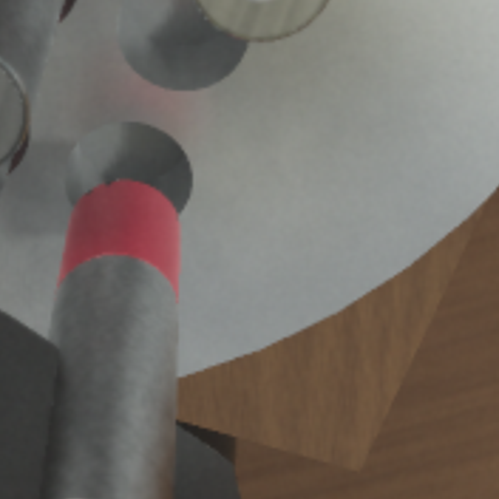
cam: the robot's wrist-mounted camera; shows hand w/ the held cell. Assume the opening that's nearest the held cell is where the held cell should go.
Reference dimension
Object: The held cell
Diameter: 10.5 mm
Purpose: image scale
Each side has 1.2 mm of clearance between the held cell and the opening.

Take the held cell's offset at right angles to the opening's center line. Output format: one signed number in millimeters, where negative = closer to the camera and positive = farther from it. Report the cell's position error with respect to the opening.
1
